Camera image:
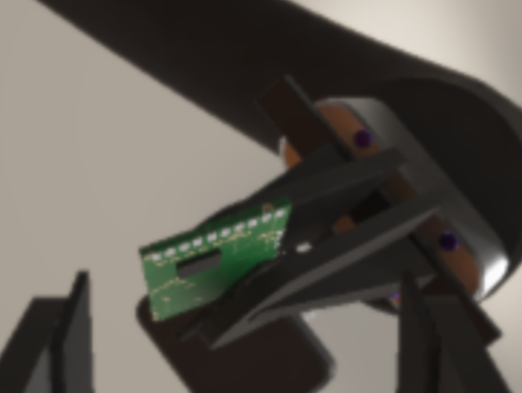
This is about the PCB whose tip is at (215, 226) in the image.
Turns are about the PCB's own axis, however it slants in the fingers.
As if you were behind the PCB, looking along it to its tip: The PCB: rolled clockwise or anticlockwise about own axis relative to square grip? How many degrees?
17° anticlockwise
